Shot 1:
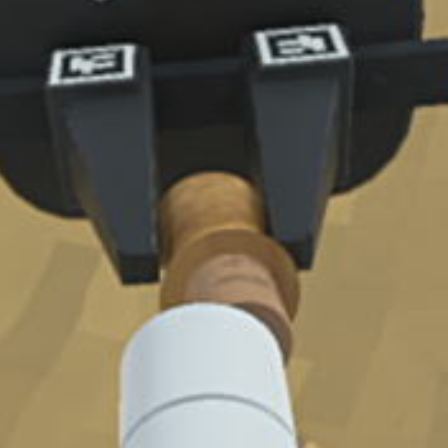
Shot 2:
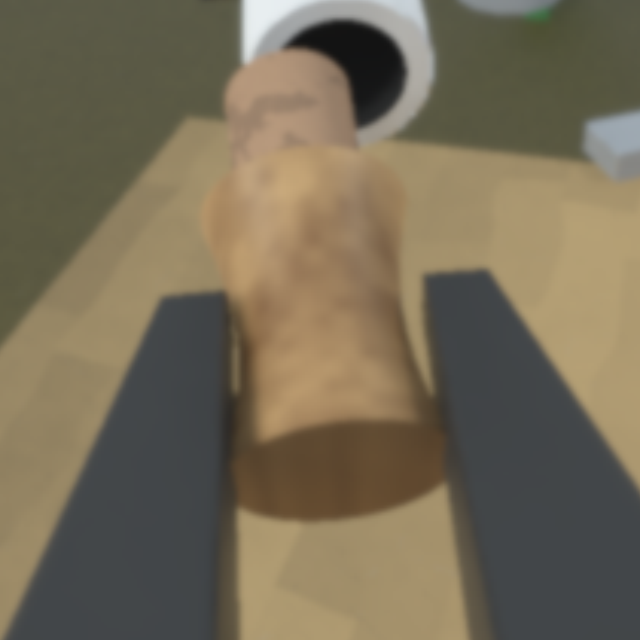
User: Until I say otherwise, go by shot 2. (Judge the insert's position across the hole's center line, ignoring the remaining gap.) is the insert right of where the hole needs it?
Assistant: no

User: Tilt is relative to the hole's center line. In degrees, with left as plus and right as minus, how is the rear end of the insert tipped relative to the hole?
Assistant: -3.1°

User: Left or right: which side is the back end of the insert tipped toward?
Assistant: Right

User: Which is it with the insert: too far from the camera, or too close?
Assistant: Too close to the camera, 0.9 mm.

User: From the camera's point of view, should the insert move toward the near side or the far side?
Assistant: Toward the far side.

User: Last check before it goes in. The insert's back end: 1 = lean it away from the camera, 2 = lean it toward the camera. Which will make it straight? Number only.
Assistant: 2

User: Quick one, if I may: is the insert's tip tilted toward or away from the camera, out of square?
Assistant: Toward
